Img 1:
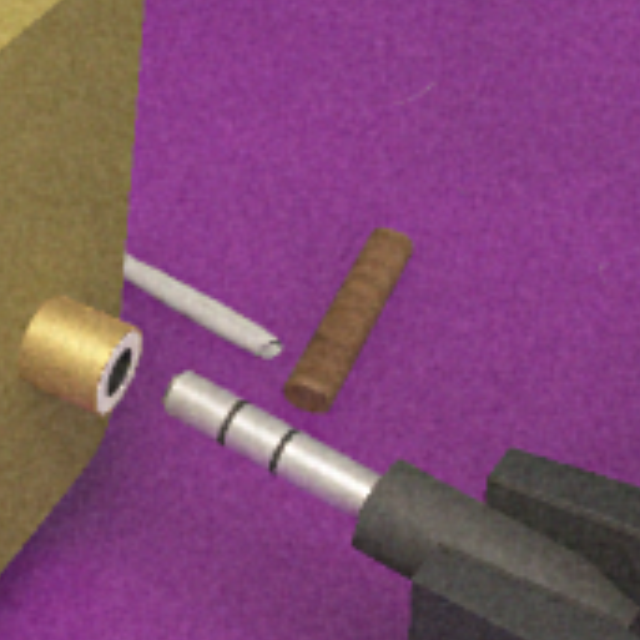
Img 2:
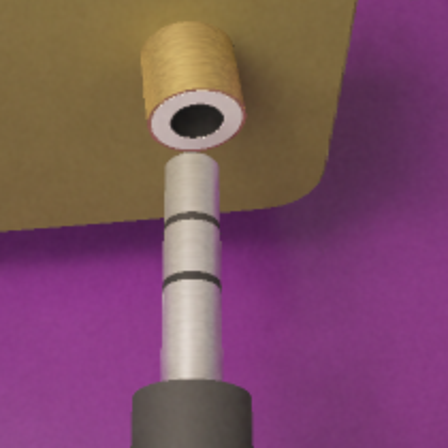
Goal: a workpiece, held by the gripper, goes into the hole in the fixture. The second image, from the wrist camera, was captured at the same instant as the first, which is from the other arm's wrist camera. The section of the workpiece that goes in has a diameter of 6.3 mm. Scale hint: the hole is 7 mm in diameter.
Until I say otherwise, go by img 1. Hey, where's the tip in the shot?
(173, 389)
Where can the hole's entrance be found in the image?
(118, 372)
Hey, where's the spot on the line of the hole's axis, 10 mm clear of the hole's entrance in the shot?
(185, 401)
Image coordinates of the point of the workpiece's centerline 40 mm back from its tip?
(452, 545)
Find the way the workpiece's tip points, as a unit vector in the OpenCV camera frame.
[-0.80, -0.43, 0.42]
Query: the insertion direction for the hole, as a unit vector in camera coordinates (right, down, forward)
[-0.86, -0.37, 0.36]
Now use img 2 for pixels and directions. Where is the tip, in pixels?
(191, 162)
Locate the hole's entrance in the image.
(196, 121)
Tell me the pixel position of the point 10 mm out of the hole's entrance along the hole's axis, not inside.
(206, 184)
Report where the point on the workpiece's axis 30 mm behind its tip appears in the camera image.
(191, 400)
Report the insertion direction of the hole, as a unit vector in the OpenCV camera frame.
[-0.11, -0.77, 0.62]
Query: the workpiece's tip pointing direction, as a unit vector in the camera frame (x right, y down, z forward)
[0.00, -0.78, 0.62]
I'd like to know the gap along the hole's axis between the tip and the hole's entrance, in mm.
8.8 mm
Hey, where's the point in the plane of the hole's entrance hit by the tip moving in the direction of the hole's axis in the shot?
(184, 107)
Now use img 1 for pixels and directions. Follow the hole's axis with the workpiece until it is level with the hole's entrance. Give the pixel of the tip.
(114, 362)
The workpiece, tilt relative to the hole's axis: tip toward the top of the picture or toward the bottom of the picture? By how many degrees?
up, 5°
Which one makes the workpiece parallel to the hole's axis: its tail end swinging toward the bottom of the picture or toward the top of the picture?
up
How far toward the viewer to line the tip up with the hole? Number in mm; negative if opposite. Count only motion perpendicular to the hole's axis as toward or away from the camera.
-3.3
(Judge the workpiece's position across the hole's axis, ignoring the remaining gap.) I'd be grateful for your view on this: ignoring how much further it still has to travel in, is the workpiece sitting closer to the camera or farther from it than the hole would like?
closer
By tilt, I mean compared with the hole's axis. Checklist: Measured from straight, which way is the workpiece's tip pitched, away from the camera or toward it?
The tip is pitched 4° away from the camera.
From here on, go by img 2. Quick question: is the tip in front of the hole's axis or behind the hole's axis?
in front
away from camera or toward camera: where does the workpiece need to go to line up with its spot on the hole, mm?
away from camera, 3.2 mm
